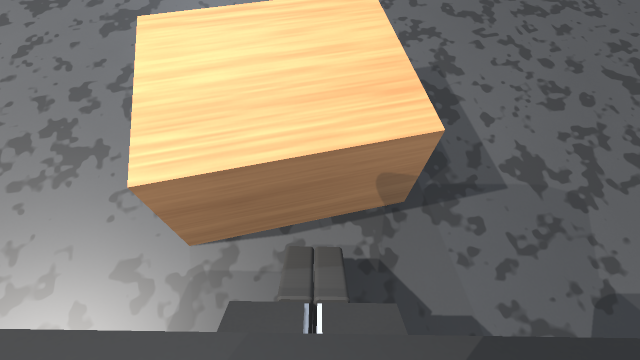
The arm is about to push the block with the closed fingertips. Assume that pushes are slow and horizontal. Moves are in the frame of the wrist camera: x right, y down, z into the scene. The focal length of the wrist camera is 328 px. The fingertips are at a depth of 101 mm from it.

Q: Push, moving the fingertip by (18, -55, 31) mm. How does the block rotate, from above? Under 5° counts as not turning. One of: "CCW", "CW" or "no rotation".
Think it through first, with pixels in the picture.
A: The push goes from (313, 275) to (361, 117).
In the picture, it goes mostly up.
The center of mass is at (281, 116). Projected to the push's height, it's at (284, 136).
The push's line passes right of the center of mass.
Pushing up, right of the center of mass, turns it counterclockwise.
Answer: CCW

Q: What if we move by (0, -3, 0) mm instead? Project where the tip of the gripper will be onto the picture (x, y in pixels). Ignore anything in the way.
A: (313, 265)

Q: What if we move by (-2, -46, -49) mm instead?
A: (294, 74)

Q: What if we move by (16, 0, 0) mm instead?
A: (364, 275)
